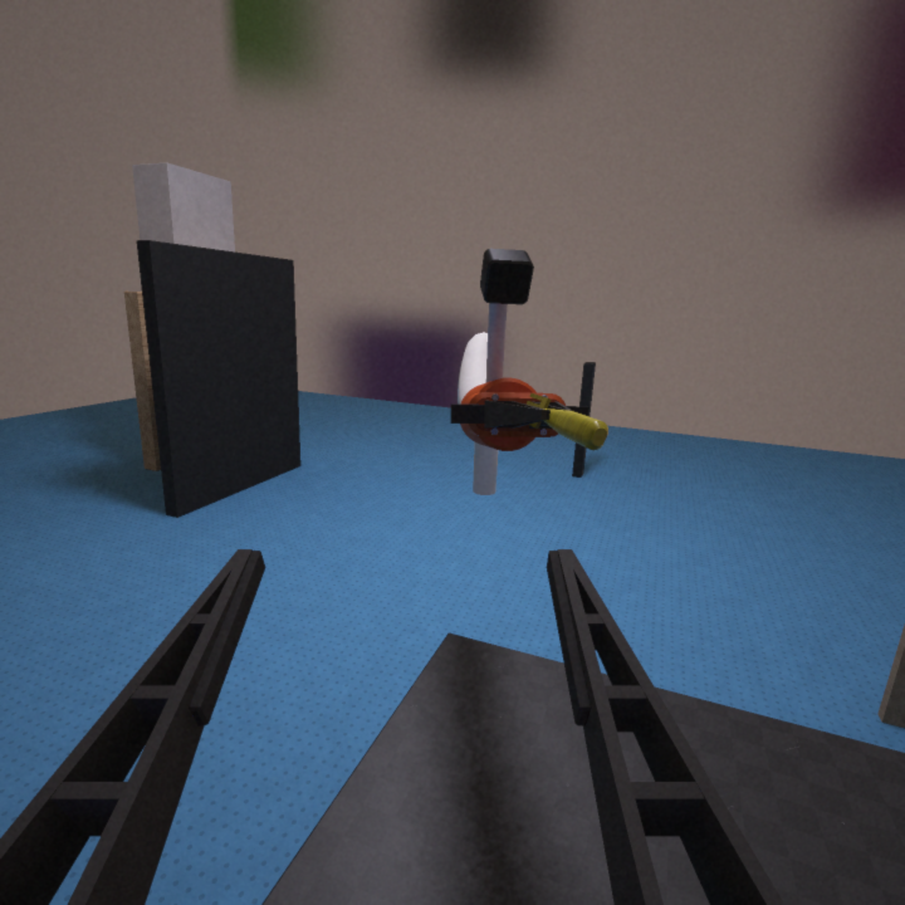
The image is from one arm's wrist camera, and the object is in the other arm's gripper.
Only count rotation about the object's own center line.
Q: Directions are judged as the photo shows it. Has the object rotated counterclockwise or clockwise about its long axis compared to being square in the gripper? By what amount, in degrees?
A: clockwise, 21 degrees
